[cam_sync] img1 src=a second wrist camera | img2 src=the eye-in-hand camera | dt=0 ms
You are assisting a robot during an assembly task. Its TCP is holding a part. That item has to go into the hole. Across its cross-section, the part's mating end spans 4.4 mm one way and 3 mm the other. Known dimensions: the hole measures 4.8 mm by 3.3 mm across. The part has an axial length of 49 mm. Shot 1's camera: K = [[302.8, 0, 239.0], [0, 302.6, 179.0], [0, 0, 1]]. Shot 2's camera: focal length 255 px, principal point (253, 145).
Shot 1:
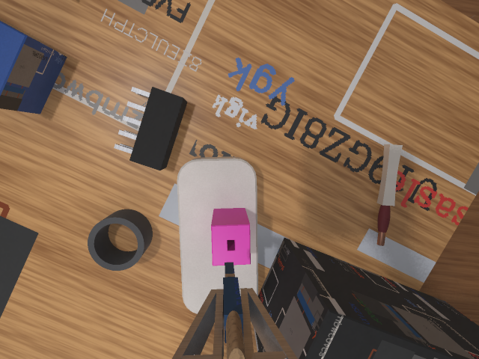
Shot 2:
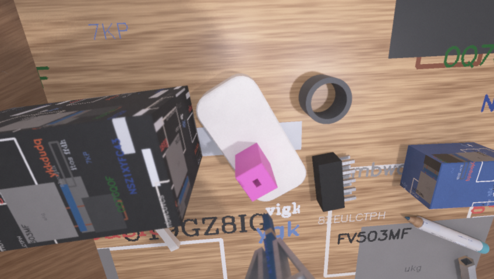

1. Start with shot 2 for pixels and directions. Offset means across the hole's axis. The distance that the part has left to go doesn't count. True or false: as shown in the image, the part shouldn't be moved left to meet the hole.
False
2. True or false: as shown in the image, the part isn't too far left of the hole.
True
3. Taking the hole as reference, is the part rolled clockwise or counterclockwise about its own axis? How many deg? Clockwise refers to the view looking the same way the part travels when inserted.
0 degrees
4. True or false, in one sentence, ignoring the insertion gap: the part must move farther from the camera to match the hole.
False, it must not move farther from the camera.
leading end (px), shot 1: (229, 268)
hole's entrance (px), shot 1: (231, 245)
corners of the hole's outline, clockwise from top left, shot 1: (227, 240), (234, 240), (235, 250), (227, 250)
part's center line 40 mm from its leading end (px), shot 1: (234, 339)
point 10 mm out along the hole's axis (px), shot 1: (231, 253)
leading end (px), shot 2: (267, 217)
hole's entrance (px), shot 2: (256, 183)
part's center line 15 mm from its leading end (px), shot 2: (271, 241)
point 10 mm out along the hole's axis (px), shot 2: (258, 192)
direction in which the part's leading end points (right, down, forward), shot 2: [-0.07, -0.39, 0.92]
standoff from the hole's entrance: 29.4 mm
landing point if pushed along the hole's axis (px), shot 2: (261, 185)
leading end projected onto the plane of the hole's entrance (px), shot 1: (228, 240)
